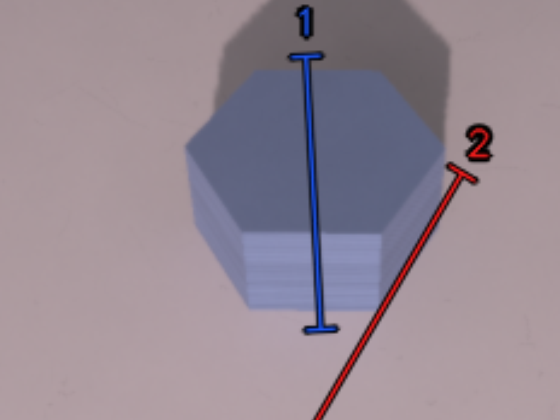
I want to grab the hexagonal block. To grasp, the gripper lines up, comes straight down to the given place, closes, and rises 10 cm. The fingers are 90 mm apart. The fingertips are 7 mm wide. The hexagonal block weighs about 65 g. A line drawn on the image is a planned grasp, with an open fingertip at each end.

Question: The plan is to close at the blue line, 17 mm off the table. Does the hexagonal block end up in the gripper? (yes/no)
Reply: yes
